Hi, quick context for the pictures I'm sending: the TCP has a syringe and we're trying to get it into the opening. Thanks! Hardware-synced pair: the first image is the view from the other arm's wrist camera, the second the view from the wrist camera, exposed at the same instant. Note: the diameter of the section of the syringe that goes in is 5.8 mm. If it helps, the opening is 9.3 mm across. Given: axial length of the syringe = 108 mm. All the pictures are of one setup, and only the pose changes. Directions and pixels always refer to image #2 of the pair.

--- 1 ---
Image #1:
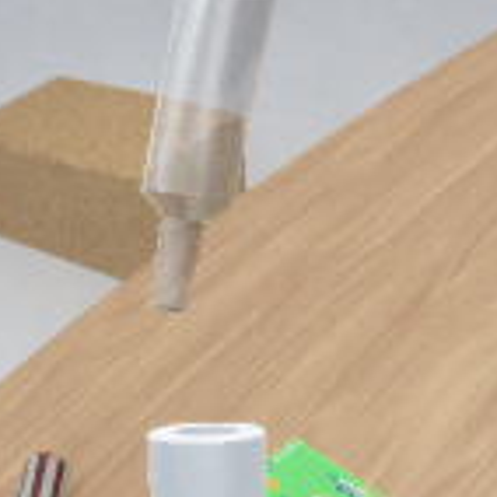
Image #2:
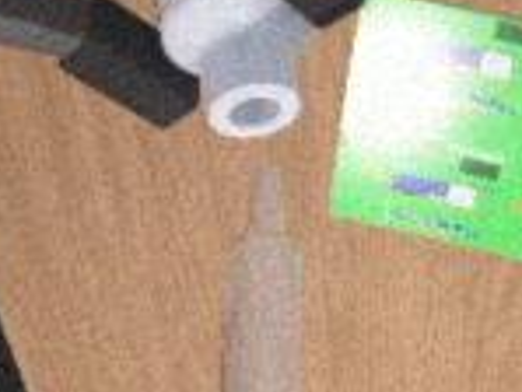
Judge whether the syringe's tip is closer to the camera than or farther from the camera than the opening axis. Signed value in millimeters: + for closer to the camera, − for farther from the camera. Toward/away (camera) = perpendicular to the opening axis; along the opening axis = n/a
7.1
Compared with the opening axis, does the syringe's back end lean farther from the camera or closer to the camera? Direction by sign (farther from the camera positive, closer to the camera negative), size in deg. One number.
3
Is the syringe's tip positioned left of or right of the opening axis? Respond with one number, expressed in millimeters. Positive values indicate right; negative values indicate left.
-0.1
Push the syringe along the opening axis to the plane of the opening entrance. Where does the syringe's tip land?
(249, 90)

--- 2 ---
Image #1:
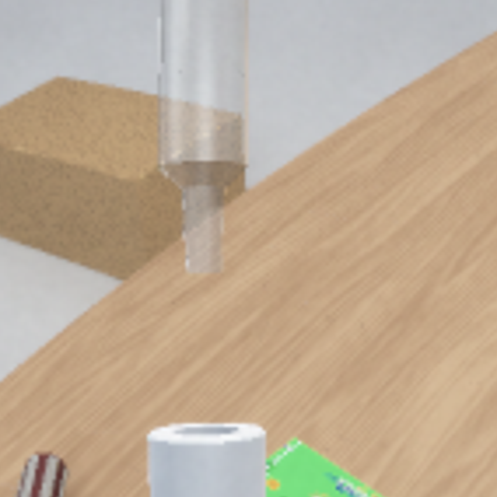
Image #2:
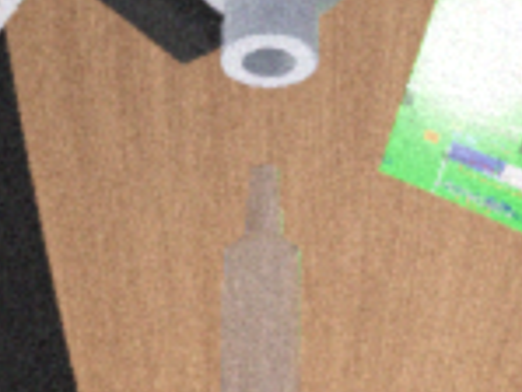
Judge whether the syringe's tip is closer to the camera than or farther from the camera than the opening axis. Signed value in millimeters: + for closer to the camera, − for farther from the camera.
0.0
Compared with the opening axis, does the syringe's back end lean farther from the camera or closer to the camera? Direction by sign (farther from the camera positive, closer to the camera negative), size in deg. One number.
0
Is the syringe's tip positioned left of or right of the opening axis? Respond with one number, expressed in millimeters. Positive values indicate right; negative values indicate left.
0.0
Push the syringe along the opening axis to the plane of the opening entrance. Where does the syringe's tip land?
(269, 63)

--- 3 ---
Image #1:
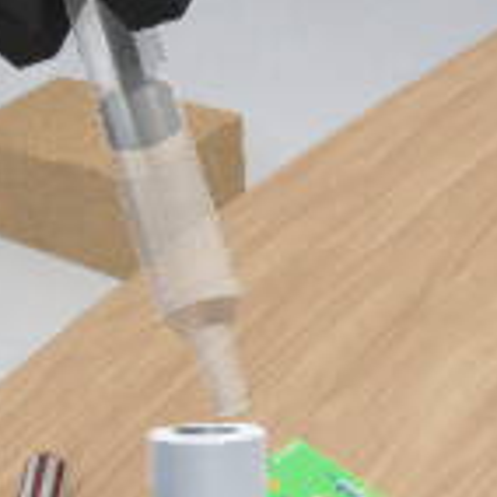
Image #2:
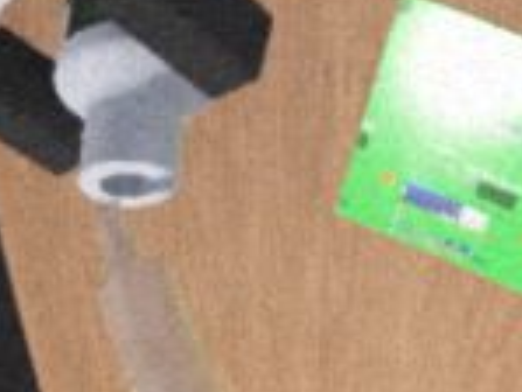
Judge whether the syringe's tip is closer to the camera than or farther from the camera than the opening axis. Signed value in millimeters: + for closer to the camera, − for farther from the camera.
-2.0
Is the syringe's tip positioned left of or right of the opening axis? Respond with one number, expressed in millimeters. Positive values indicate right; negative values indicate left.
-3.4
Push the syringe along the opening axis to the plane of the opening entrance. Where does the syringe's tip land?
(106, 190)

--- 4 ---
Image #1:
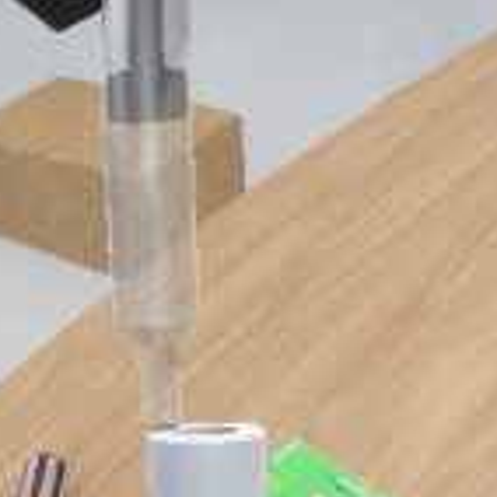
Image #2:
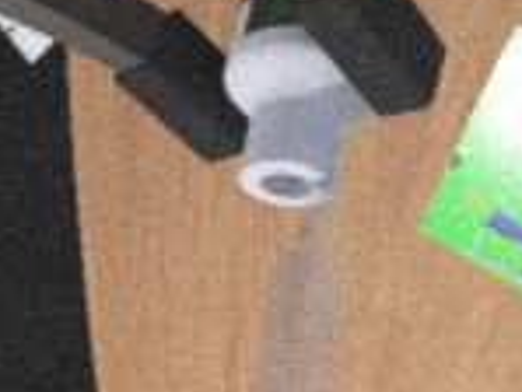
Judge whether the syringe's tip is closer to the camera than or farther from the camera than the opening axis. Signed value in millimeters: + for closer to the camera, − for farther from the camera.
2.7
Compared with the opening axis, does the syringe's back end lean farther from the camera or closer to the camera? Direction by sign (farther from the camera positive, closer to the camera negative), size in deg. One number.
-3
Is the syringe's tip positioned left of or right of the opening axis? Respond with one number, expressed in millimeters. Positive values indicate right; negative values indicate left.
6.0
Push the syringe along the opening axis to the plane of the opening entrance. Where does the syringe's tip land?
(324, 184)

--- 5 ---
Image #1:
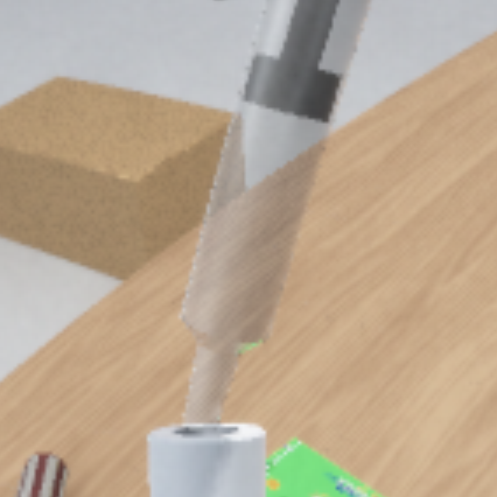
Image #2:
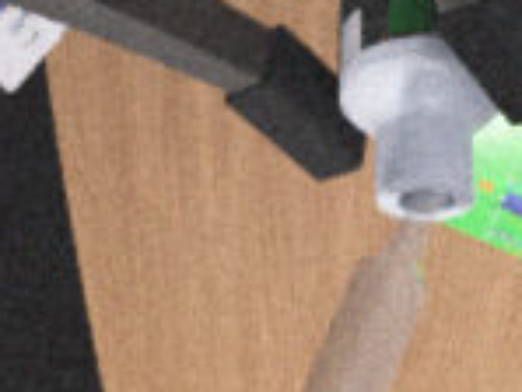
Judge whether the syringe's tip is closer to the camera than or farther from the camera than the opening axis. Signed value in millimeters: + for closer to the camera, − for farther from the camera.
1.8
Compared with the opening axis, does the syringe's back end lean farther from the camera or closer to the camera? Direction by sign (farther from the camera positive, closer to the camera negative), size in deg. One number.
-5
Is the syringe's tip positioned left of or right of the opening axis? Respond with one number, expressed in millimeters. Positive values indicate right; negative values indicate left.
-0.2
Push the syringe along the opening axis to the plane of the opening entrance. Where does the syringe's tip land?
(424, 197)

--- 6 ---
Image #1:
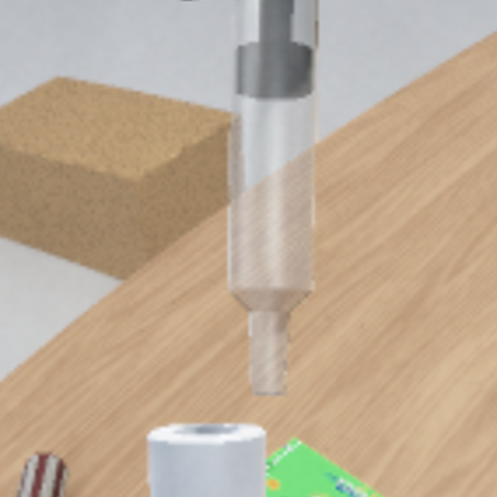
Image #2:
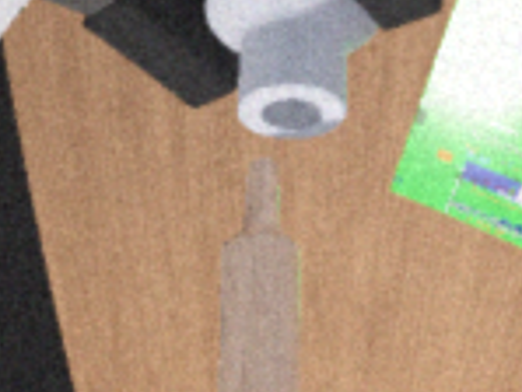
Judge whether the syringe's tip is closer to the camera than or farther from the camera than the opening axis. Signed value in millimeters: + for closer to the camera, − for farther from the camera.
-8.2
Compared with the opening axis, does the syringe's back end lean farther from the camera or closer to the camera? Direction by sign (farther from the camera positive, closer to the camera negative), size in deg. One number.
2
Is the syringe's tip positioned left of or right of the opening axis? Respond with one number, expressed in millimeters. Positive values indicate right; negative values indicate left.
-4.0
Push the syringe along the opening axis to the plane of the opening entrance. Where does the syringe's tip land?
(264, 140)
